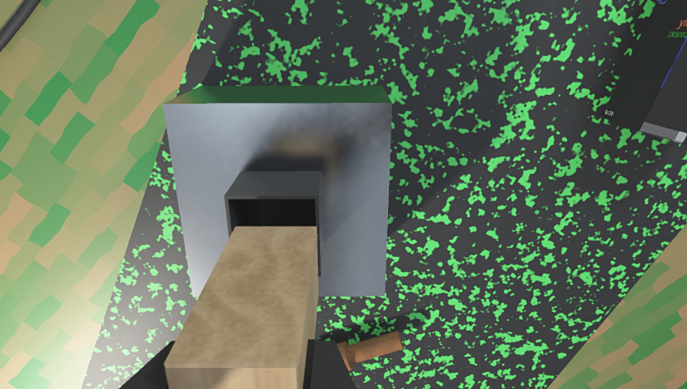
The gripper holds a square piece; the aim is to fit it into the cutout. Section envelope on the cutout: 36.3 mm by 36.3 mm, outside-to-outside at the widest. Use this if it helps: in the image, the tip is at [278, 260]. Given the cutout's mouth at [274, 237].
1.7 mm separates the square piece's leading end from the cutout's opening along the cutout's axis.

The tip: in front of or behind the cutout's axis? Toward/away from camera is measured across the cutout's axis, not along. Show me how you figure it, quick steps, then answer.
Tip at [278, 260], cutout at [274, 237]
Gap along the axis ≈ 1.7 mm
Pushed straight in, it lands at [279, 259]
Its miss has a component of 19.1 px away from the viewer
Scale that way ≈ 2.01 px/mm
Offset = 19.1 / 2.01 = 9.5 mm
Final answer: behind
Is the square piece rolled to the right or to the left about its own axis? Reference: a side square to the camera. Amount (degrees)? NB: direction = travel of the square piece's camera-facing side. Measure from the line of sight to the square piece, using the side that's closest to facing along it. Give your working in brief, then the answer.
Across its tip, its midline runs from [241, 260] to [316, 260]
Square to the camera, that would run from [241, 251] to [314, 269]
So it's rolled about 16° to the left
Final answer: 16° left
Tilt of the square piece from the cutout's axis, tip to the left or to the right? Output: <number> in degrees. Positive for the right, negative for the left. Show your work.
Tip at [278, 260]
50 mm back along its center line: [257, 338]
If it were straight, that would be at [257, 338]
The difference has a component of 0.0 px to the right
At about 3.03 px/mm, that's 0.0 / 3.03 = 0.0 mm
Its back end leans asin(0.0 / 50) = 0° that way
Final answer: 0
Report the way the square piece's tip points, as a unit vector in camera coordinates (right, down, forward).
[0.00, -0.37, 0.93]
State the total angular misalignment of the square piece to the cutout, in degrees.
0
